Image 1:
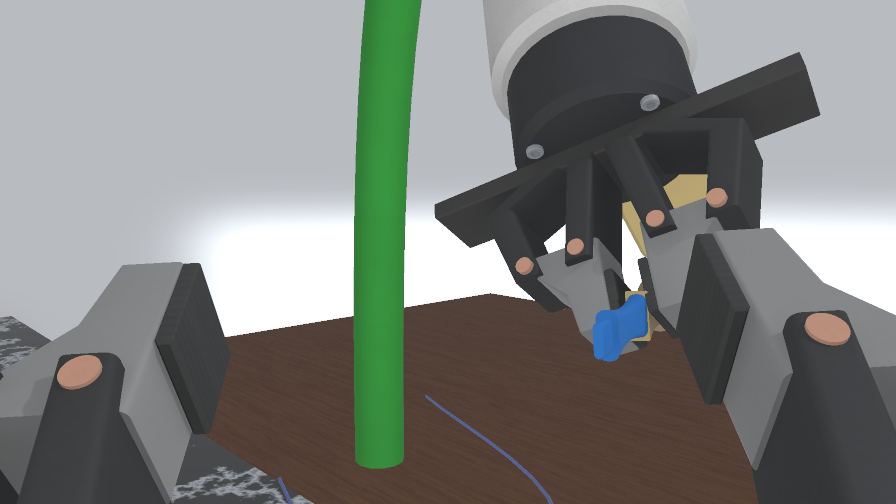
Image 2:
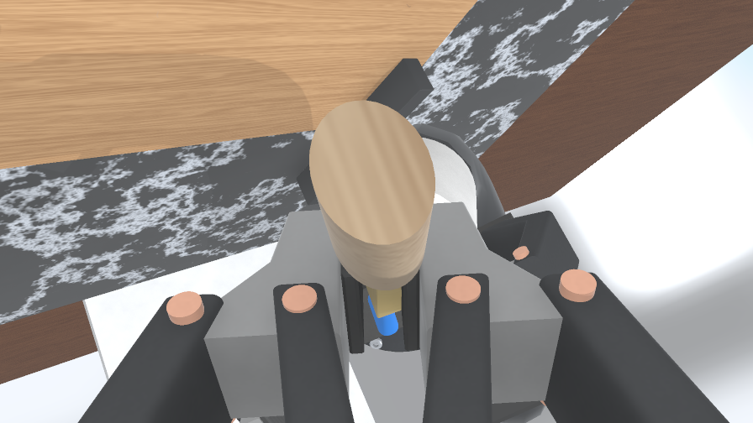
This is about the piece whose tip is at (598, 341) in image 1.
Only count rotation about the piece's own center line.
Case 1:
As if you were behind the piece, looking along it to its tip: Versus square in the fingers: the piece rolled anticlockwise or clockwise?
Anticlockwise

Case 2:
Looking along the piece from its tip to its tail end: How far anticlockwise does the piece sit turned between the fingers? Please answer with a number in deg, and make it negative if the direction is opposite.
-16

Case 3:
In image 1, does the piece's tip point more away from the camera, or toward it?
Toward
